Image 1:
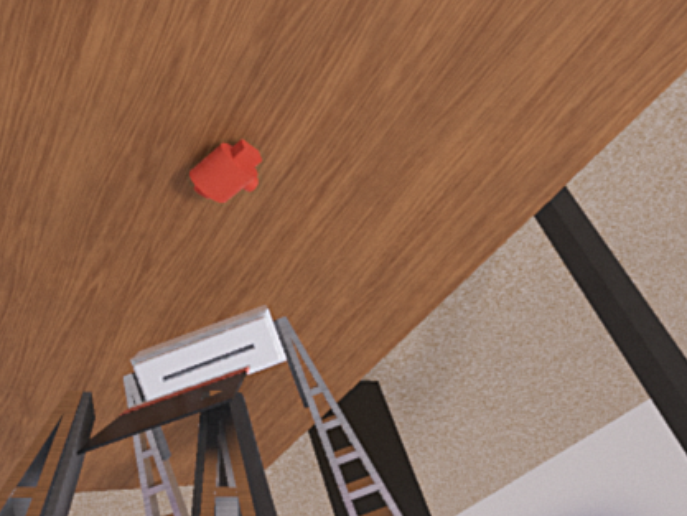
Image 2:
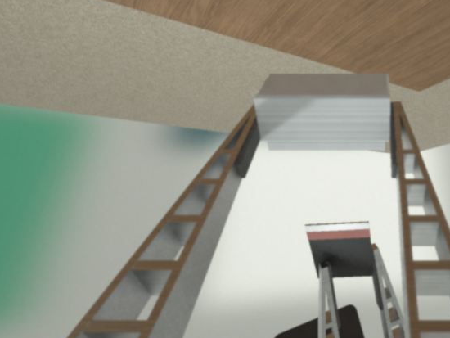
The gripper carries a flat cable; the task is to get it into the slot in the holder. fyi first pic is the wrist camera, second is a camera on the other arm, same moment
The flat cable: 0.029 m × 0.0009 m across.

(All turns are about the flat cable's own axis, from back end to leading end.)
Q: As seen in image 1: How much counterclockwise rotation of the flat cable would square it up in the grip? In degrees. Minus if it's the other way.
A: -20

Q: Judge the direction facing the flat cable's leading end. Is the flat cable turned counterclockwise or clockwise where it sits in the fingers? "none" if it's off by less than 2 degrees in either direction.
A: clockwise

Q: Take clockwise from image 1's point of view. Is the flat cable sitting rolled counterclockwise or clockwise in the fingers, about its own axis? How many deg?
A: 20 degrees counterclockwise

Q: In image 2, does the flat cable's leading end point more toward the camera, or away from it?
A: toward
